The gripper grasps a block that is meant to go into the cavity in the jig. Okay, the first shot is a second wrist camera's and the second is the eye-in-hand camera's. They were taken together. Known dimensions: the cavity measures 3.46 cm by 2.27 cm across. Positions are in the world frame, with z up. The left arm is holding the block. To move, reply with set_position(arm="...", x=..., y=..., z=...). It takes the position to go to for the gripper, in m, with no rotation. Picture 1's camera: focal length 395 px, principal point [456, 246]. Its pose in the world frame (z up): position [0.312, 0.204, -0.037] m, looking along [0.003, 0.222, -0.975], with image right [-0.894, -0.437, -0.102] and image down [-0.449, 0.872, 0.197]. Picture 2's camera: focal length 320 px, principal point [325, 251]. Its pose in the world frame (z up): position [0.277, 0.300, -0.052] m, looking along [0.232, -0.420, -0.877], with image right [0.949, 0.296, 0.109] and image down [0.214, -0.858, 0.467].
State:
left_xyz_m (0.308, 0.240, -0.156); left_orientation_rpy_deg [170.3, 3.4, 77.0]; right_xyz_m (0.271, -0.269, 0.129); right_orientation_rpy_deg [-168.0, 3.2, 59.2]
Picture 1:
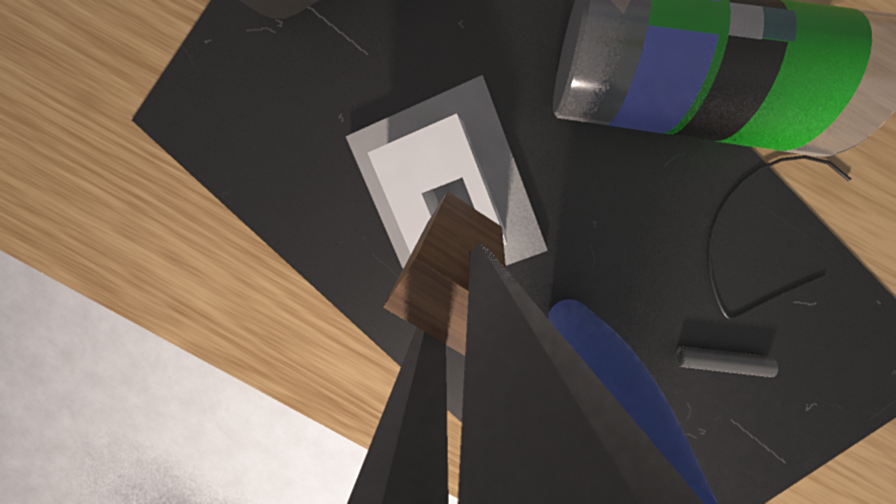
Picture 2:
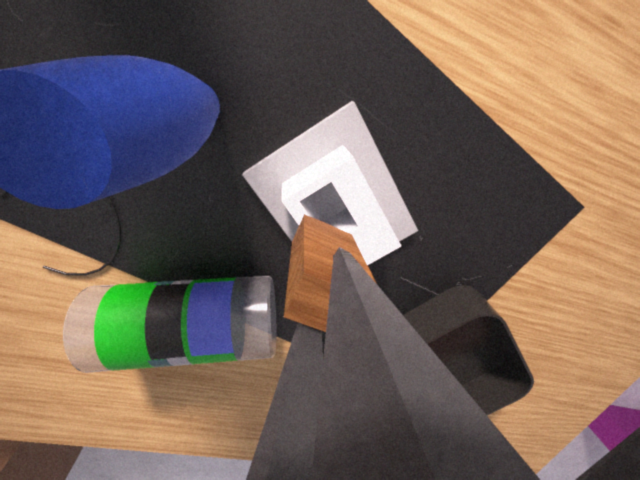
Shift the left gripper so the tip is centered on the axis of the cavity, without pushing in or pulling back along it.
set_position(arm="left", x=0.315, y=0.244, z=-0.156)
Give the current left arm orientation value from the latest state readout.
[170.3, 3.4, 77.0]
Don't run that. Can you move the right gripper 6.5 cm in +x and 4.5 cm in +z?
set_position(arm="right", x=0.336, y=-0.269, z=0.174)
